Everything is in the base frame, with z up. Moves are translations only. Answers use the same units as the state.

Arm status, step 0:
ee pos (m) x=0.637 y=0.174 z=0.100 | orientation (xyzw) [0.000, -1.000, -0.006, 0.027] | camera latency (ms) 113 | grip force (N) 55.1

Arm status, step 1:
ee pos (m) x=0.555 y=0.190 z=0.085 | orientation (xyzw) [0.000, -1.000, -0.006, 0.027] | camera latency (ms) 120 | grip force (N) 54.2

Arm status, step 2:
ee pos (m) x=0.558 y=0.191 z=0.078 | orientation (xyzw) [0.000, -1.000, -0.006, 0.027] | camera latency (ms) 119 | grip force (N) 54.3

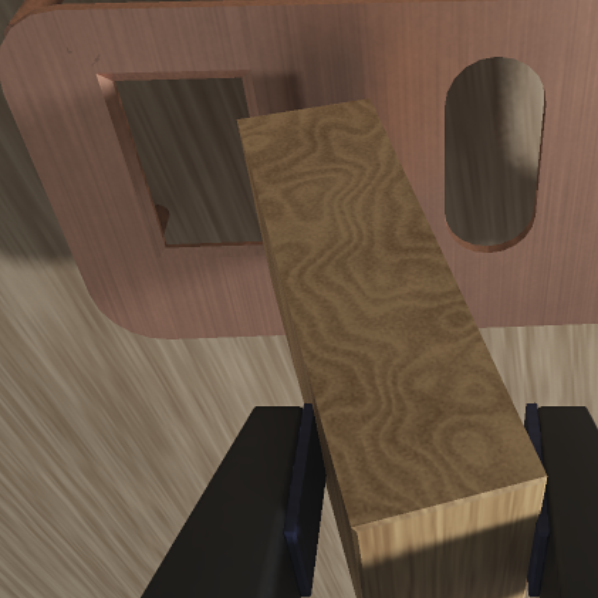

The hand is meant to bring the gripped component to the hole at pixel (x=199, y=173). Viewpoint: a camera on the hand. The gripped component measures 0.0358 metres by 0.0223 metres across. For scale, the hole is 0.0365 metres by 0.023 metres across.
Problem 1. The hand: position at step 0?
x=0.637 y=0.174 z=0.100

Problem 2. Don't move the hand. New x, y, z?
x=0.558 y=0.191 z=0.078

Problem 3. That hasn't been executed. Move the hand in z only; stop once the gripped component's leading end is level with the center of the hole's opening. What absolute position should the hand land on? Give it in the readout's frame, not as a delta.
x=0.558 y=0.191 z=0.064
